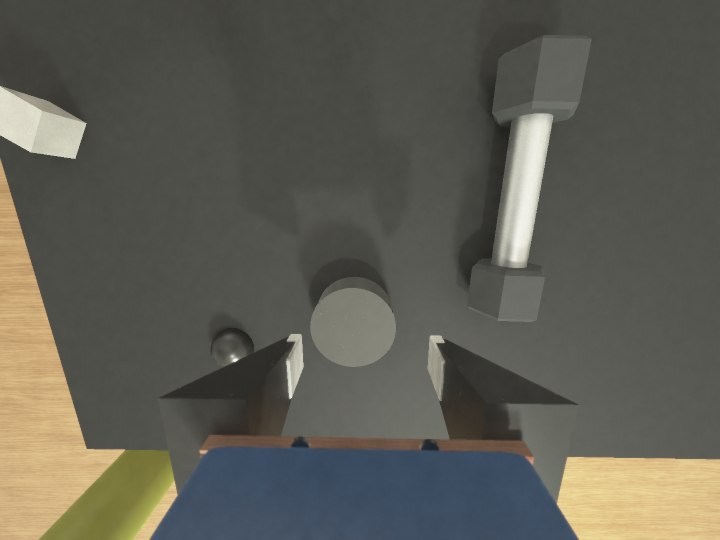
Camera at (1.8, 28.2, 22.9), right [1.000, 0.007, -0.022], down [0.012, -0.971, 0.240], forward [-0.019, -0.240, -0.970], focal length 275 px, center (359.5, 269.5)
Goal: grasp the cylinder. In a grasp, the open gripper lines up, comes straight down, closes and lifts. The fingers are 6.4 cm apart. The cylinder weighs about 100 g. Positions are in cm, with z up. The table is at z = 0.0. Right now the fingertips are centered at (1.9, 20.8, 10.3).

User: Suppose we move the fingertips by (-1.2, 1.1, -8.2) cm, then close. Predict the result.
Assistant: It slips out as the fingers close.

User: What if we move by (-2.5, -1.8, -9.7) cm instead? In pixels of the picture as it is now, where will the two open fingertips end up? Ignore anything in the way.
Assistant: (300, 310) and (373, 311)

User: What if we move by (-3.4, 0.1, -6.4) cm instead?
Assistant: (276, 303) and (362, 304)

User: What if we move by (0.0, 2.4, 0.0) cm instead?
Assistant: (300, 307) and (431, 308)

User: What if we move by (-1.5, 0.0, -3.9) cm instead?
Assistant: (293, 319) and (391, 320)
